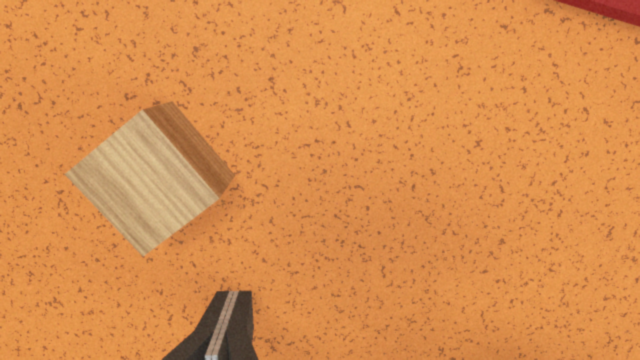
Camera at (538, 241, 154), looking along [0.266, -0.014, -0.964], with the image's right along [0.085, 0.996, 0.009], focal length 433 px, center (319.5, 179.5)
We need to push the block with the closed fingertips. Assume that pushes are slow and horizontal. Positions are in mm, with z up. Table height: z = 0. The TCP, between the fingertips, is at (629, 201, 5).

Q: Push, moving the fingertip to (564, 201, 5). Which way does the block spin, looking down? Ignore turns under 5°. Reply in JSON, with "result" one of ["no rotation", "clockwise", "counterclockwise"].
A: {"result": "counterclockwise"}

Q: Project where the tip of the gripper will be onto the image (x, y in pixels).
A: (208, 145)
